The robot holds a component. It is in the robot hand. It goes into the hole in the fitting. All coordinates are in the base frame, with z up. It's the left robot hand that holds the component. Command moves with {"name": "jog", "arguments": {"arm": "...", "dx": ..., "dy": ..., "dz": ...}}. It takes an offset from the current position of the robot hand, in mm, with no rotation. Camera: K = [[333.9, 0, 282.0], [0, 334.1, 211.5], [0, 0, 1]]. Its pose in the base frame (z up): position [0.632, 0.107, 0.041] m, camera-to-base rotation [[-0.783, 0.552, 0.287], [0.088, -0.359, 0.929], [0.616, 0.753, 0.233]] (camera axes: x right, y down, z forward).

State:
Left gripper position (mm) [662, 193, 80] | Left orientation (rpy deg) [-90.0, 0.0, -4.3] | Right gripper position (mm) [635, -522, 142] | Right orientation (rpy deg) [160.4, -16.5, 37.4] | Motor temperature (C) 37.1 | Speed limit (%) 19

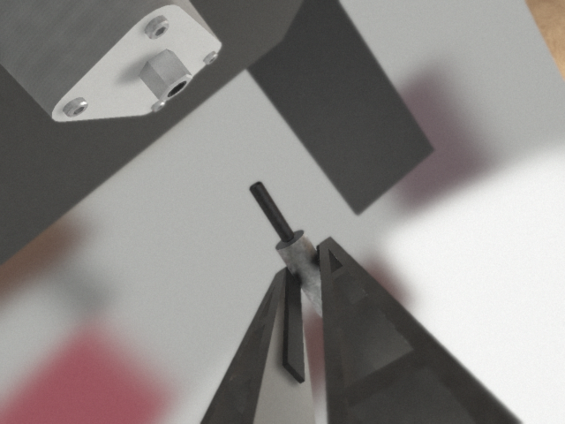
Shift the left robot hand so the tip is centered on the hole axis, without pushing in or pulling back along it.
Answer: {"name": "jog", "arguments": {"arm": "left", "dx": 0, "dy": 1, "dz": 0}}
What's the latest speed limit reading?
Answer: 19%
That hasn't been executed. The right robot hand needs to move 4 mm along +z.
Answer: {"name": "jog", "arguments": {"arm": "right", "dx": 0, "dy": 0, "dz": 4}}
